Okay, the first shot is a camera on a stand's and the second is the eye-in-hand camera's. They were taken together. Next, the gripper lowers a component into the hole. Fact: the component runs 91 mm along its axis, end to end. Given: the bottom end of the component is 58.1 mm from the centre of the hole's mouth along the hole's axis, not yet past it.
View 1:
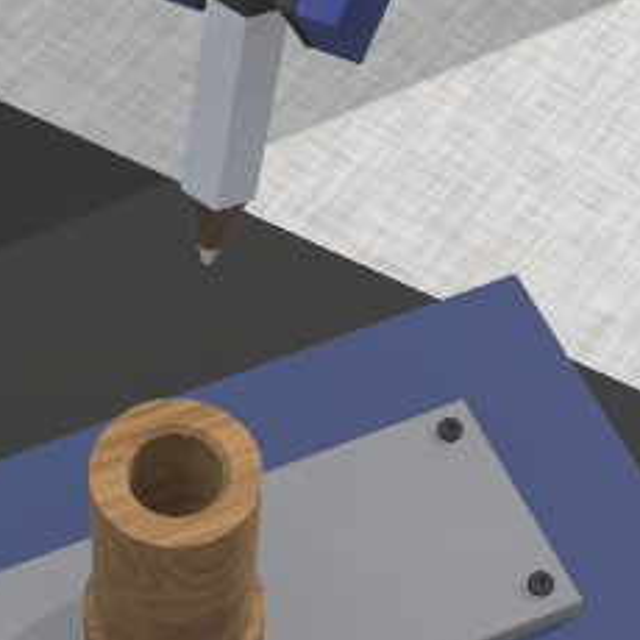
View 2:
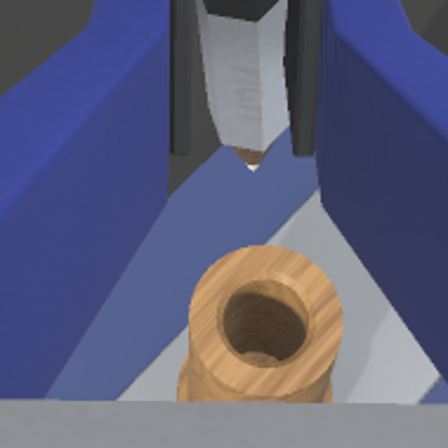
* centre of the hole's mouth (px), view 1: [175, 471]
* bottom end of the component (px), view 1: [206, 261]
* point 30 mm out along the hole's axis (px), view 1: [176, 360]
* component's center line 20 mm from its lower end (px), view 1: [222, 163]
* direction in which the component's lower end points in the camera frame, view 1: [-0.06, 0.52, 0.85]
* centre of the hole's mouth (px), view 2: [266, 318]
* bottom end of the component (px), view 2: [253, 166]
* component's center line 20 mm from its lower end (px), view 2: [249, 105]
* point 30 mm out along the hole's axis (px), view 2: [276, 253]
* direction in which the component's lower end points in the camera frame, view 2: [0.05, 0.52, 0.85]
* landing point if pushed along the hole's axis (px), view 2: [238, 309]
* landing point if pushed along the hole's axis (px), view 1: [199, 490]
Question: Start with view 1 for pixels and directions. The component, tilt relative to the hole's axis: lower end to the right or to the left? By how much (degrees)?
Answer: left, 4.5°
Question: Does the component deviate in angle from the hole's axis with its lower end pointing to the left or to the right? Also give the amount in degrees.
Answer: left, 4.5°
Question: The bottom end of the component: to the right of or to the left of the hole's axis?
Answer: right
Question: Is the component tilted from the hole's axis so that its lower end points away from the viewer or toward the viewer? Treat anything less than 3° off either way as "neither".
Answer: neither
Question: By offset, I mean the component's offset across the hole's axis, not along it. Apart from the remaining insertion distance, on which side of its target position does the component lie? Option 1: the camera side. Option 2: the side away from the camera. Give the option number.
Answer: 1
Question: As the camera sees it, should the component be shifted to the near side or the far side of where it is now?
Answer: the far side
